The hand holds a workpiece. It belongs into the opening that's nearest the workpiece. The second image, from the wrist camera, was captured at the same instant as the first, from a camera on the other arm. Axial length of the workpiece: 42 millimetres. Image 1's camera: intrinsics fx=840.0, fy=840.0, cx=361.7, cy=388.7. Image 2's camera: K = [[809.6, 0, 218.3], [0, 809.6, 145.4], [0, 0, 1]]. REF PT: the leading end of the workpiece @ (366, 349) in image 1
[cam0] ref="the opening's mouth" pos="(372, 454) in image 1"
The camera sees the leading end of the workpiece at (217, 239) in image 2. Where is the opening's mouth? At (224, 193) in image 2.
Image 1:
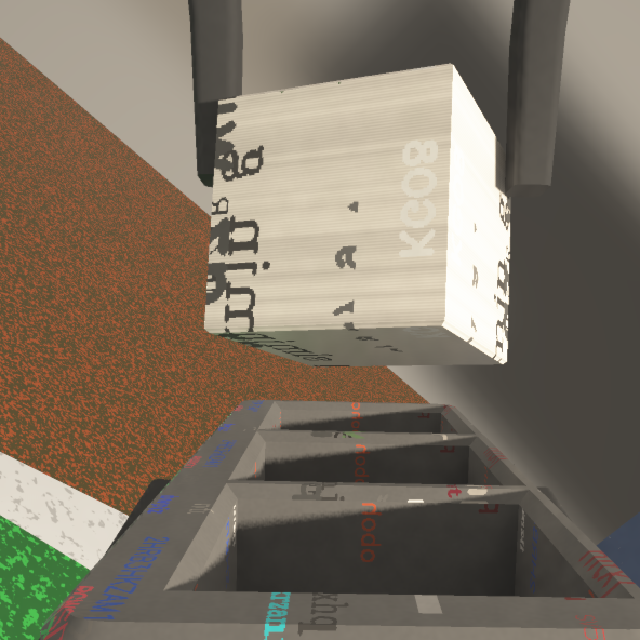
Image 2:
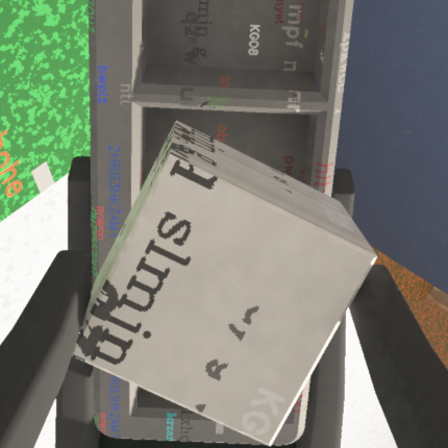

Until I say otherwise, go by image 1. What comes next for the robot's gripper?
Swing the workpiece's tail end 13 deg toward the viewer, pivoting on its leading end. Turn it 24 deg anticlockwise, as seen from its tail end. Shift the workpiece 1.6 mm to the right and 2.3 mm away from the viewer. Then push it straight in.

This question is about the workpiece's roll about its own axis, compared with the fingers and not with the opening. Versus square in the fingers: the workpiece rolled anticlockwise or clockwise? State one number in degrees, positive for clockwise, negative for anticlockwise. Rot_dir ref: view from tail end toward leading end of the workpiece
+24

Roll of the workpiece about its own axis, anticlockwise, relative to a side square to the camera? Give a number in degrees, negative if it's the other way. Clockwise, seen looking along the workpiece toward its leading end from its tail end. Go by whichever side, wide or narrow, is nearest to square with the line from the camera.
-22
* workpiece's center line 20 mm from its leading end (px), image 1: (371, 244)
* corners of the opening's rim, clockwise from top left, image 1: (265, 432), (469, 437), (511, 483), (241, 477)
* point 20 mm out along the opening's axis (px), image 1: (375, 349)
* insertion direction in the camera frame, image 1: [-0.03, 0.99, 0.11]
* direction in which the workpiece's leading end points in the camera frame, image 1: [-0.04, 0.99, -0.11]
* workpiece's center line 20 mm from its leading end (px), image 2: (219, 267)
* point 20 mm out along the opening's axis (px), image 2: (224, 231)
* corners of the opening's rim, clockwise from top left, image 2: (139, 109), (318, 118), (302, 271), (138, 263)
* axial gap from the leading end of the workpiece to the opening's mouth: 20.1 mm
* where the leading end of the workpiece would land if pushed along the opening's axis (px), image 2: (217, 201)
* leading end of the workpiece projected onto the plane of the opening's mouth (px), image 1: (363, 456)
